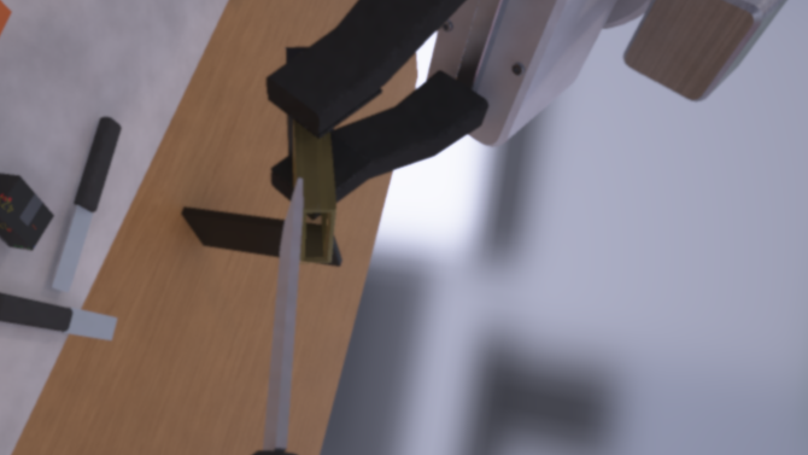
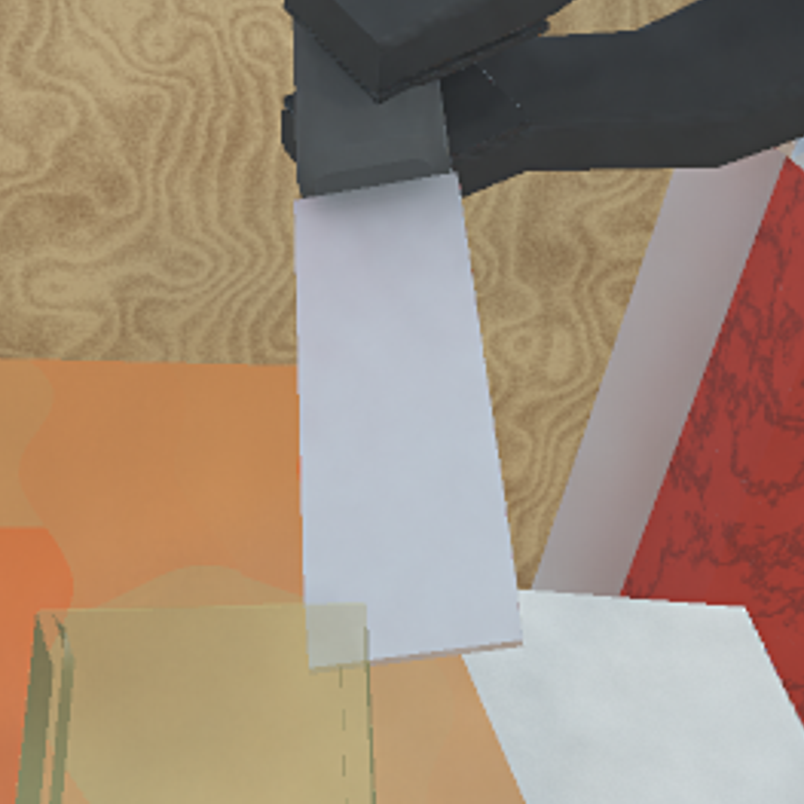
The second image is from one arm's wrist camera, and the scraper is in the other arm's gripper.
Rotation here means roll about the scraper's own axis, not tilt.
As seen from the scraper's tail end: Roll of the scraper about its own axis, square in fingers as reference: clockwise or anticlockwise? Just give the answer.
Clockwise
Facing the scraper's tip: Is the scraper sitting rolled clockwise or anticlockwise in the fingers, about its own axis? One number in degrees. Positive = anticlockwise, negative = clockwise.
13
